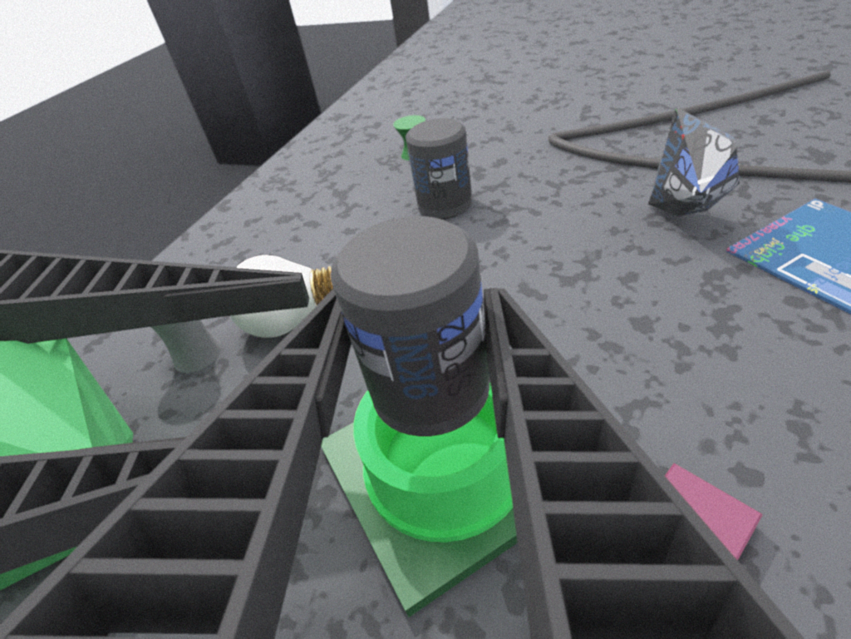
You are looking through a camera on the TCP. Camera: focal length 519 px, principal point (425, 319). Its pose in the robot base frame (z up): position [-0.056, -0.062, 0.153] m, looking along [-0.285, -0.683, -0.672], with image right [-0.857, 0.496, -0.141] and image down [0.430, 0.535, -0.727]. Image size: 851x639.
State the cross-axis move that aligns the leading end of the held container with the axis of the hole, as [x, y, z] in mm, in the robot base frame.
[-1.5, -5.0, 0.0]
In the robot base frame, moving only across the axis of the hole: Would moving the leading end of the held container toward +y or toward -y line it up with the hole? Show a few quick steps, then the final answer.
Move to the right ≈ -0.4 mm, along [-0.93, 0.36, 0.00]
Move away from the viewer ≈ 5.2 mm, along [-0.36, -0.93, 0.00]
y: -0.4 × 0.36 + 5.2 × -0.93 = -5.0 mm
Answer: -y
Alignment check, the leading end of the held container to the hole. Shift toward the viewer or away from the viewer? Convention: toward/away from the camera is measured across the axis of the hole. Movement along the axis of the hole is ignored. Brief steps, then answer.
Leading end at (431, 391), hole at (435, 416)
Gap along the axis ≈ 17.7 mm
Pushed straight in, it lands at (439, 430)
Its miss has a component of 14.8 px toward the viewer
Scale that way ≈ 2.83 px/mm
Offset = 14.8 / 2.83 = 5.2 mm
Answer: Away
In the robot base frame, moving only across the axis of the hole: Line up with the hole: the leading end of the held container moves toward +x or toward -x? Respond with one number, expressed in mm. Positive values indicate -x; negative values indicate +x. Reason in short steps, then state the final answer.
Move to the right ≈ -0.4 mm, along [-0.93, 0.36, 0.00]
Move away from the viewer ≈ 5.2 mm, along [-0.36, -0.93, 0.00]
x: -0.4 × -0.93 + 5.2 × -0.36 = -1.5 mm
Answer: 1.5
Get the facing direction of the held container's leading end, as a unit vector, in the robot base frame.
[0.00, 0.00, -1.00]
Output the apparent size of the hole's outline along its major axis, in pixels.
126 px
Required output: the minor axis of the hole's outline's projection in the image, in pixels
102 px
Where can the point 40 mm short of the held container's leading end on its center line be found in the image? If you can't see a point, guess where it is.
(406, 271)
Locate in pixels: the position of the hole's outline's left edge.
(373, 429)
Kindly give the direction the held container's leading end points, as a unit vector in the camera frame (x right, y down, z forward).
[0.14, 0.73, 0.67]
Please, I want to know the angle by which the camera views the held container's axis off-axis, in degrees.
40°
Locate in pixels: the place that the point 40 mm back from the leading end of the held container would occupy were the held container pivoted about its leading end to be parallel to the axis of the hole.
(405, 271)
